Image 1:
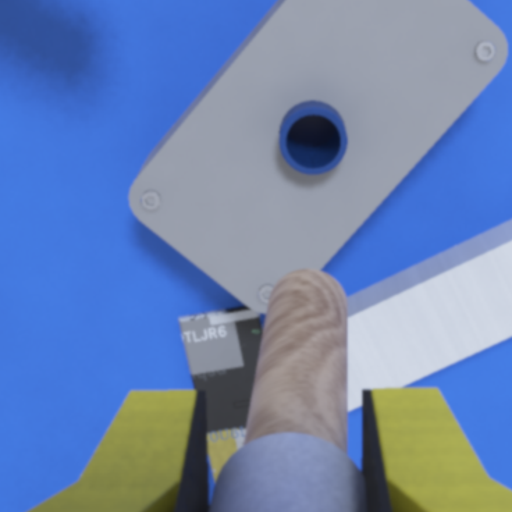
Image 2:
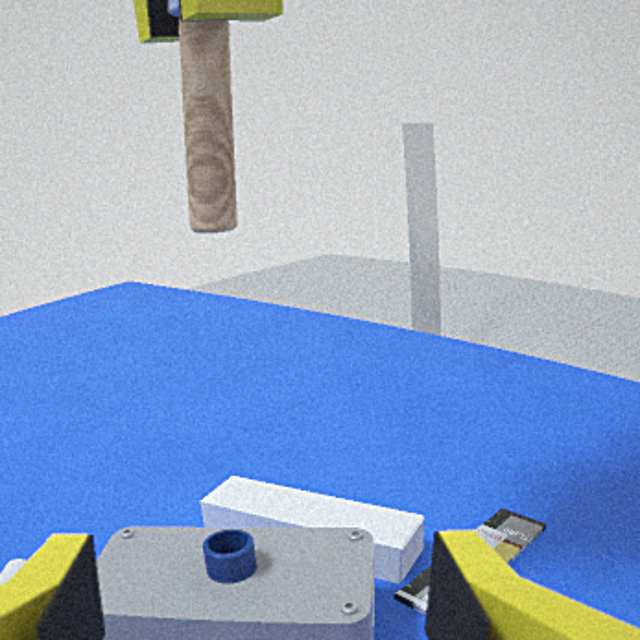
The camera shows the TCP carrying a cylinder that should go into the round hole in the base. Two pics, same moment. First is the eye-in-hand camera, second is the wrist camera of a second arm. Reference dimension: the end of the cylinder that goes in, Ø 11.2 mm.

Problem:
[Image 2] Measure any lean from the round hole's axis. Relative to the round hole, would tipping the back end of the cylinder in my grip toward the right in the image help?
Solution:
No

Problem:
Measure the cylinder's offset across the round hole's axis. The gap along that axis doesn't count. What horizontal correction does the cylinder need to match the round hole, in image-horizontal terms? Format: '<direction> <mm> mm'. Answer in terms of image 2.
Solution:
left 6.7 mm

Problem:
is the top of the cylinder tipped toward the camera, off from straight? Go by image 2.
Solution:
yes

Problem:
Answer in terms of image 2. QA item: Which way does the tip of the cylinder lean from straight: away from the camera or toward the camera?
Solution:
The tip leans 1.5° away from the camera.
